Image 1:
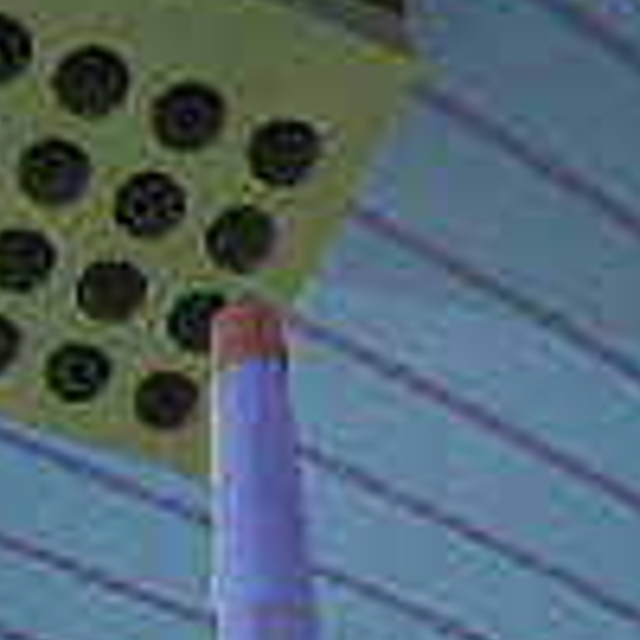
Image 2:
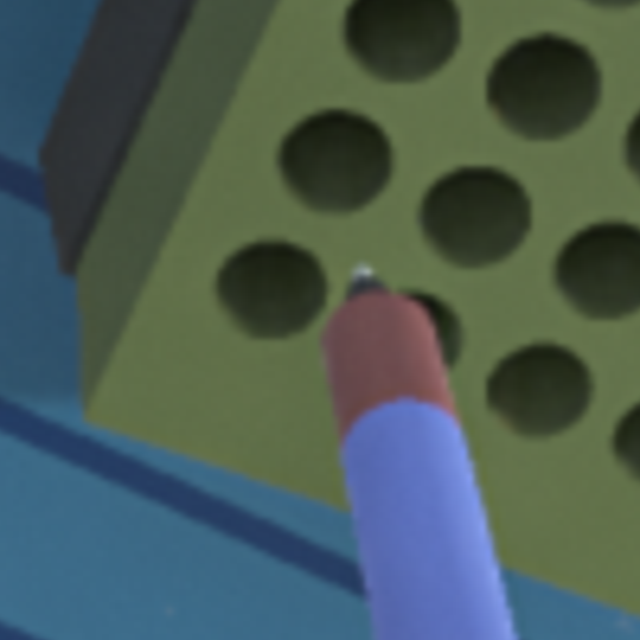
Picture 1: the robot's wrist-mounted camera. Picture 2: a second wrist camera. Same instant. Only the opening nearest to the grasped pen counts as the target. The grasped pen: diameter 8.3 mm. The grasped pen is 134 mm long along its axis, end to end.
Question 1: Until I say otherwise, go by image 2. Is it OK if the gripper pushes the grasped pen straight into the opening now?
Yes. It's lined up and straight, so guide it straight in.

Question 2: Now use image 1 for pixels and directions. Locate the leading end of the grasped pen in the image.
[245, 293]

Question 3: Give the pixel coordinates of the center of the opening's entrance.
[242, 240]

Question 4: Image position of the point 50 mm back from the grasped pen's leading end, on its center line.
[259, 511]

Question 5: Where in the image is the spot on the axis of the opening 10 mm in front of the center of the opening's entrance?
[243, 268]

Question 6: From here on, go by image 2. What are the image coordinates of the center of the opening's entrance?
[335, 162]

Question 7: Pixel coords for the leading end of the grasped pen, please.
[361, 271]

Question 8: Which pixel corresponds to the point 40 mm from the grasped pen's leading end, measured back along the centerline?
[427, 562]

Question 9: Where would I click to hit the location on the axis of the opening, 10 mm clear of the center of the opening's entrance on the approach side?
[348, 214]

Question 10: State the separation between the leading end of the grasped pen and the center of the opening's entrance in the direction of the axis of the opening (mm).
19.1 mm

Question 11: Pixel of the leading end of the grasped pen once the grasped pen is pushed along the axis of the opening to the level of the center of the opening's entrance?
[334, 167]

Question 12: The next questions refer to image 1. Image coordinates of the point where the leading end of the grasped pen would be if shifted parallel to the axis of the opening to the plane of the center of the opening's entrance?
[242, 237]
